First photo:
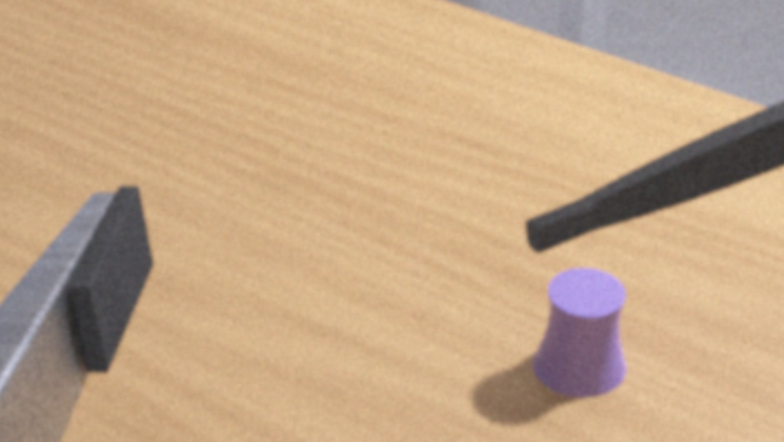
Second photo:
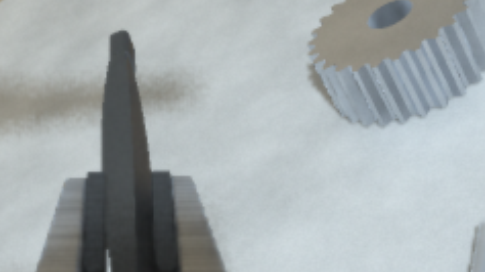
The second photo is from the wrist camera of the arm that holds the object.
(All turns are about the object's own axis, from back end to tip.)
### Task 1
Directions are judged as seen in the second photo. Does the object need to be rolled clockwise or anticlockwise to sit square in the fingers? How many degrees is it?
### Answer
clockwise, 19.2 degrees
